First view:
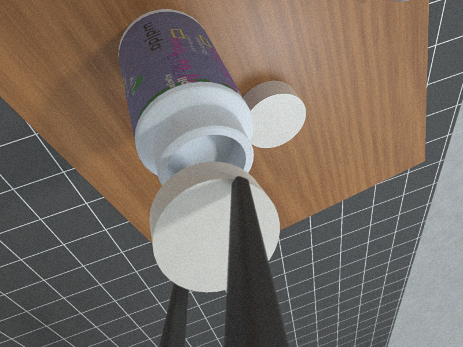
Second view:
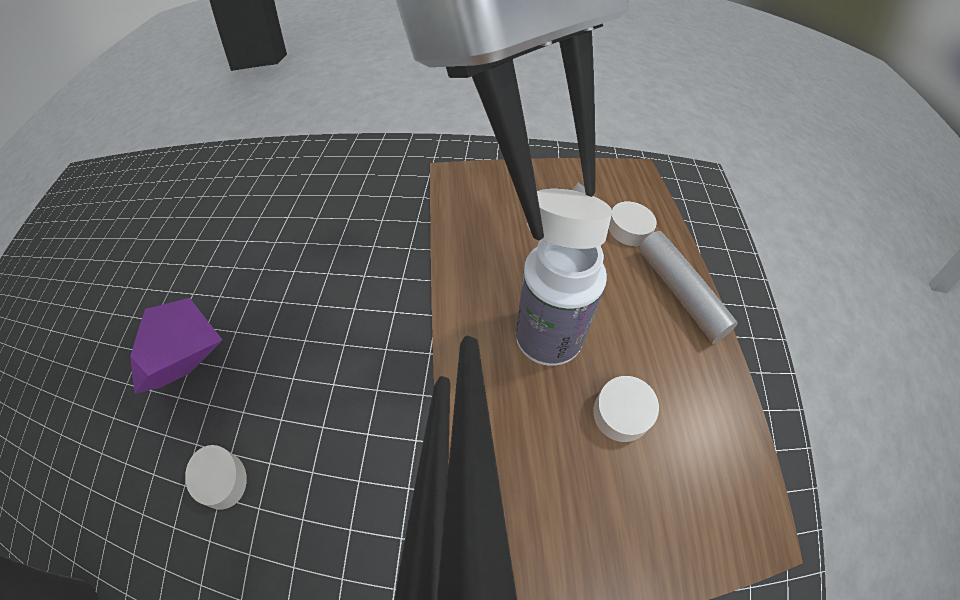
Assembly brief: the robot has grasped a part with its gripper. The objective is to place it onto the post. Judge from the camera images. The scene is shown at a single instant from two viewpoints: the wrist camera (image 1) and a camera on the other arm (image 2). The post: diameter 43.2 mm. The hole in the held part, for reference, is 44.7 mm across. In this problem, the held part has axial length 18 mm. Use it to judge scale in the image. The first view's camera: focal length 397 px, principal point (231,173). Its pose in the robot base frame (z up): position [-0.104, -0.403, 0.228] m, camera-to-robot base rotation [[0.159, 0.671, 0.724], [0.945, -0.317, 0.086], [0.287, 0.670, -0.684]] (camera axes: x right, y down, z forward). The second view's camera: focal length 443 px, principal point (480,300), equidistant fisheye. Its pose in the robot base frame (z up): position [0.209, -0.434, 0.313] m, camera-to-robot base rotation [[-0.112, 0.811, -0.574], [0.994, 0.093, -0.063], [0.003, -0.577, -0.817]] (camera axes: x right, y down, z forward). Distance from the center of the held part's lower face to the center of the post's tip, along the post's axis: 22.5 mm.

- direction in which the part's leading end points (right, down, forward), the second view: [-0.08, 0.83, 0.56]
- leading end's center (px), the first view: (209,216)
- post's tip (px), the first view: (207,167)
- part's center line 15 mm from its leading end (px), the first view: (217,235)
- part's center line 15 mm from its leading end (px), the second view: (571,207)
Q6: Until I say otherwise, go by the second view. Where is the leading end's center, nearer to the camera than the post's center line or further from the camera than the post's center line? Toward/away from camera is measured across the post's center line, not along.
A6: nearer
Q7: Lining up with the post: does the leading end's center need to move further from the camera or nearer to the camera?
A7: further
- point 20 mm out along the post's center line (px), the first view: (219,199)
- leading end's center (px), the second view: (566,230)
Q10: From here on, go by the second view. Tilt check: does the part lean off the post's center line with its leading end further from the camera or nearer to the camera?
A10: nearer
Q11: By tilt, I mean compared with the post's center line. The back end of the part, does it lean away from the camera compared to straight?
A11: Yes
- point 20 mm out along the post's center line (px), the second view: (576,229)
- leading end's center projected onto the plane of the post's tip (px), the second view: (561,255)
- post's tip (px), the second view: (570,250)
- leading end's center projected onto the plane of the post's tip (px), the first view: (196,178)
